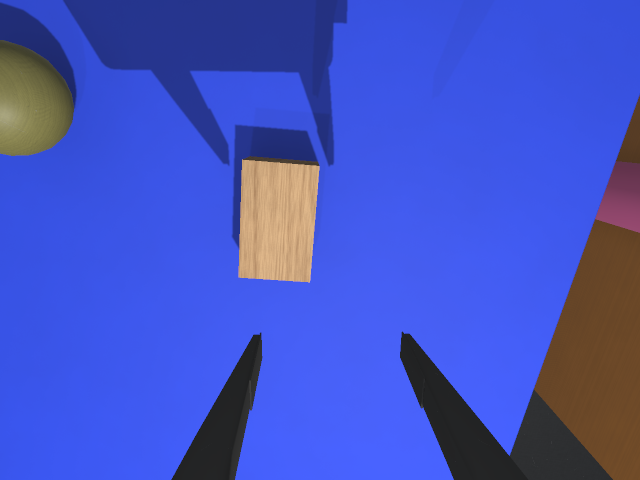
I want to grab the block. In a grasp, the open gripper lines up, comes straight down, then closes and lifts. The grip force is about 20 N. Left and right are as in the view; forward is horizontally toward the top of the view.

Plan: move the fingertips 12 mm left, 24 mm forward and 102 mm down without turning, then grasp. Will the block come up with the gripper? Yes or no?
No
